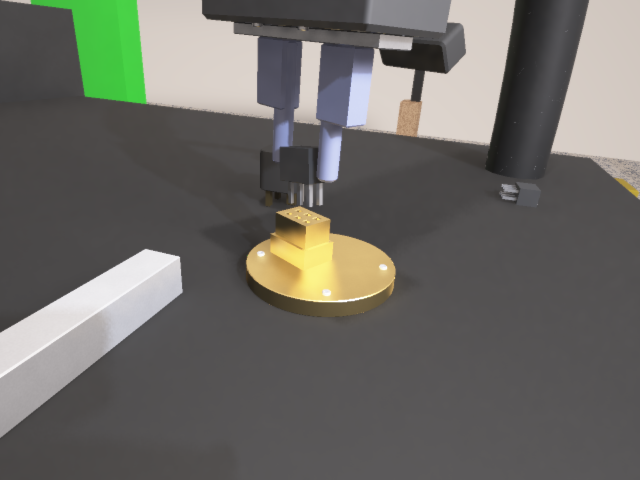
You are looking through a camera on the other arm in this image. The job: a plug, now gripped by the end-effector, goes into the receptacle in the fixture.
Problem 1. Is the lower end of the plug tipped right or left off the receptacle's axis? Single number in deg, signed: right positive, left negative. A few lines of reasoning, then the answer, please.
Lower end at (305, 203)
30 mm back along its center line: (304, 151)
If it were straight, that would be at (308, 153)
The difference has a component of 3.3 px left
At about 1.77 px/mm, that's 3.3 / 1.77 = 1.9 mm
Its top leans asin(1.9 / 30) = 4° that way, so its lower end points right
Answer: 4
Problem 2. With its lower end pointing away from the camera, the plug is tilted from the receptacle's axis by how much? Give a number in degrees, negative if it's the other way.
-9
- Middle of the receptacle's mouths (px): (302, 215)
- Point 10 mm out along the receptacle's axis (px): (303, 199)
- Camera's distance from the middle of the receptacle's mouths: 25.5 cm
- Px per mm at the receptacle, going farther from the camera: 0.6
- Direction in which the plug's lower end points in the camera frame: [0.00, 0.96, 0.26]
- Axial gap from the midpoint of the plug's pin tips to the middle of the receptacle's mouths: 7.8 mm
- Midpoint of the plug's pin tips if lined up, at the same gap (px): (303, 203)
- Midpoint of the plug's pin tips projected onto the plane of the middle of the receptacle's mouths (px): (304, 216)
